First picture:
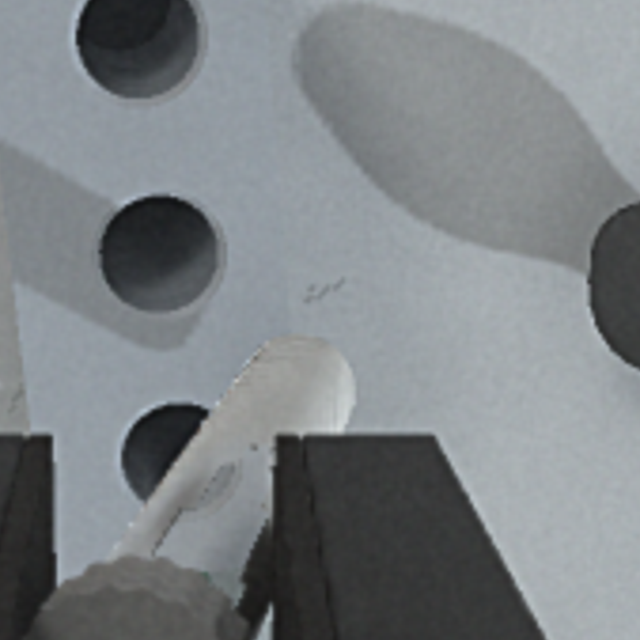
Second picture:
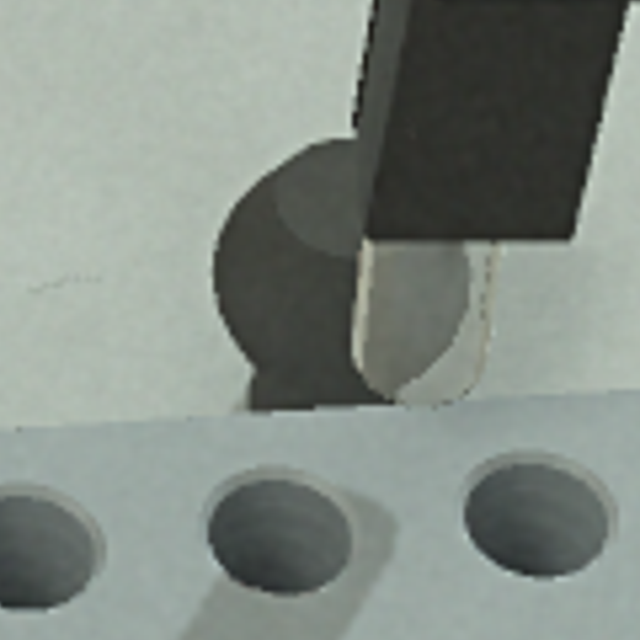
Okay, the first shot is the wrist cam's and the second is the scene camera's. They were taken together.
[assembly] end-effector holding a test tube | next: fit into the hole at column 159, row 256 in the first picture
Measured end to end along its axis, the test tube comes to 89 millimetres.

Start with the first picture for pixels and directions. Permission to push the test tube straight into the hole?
Not yet. Swing the test tube's rear end 13° right and 4° down in the image, pivoting on its tip. Move the test tube 12.6 mm left and 11.4 mm up in the image. Then guide it straight in.
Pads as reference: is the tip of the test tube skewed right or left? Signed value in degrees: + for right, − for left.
9
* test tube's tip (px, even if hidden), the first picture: (298, 388)
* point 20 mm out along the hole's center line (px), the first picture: (174, 303)
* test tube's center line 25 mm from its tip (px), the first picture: (266, 446)
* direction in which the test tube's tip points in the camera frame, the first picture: [0.15, -0.24, 0.96]
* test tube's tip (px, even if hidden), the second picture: (419, 351)
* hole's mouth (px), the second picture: (281, 531)
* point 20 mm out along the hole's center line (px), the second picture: (304, 373)
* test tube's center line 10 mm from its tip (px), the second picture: (426, 297)
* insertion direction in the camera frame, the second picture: [0.02, 0.69, 0.73]
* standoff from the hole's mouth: 7.1 mm
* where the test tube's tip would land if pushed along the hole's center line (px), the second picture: (410, 407)
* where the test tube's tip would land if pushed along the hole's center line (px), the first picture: (289, 369)
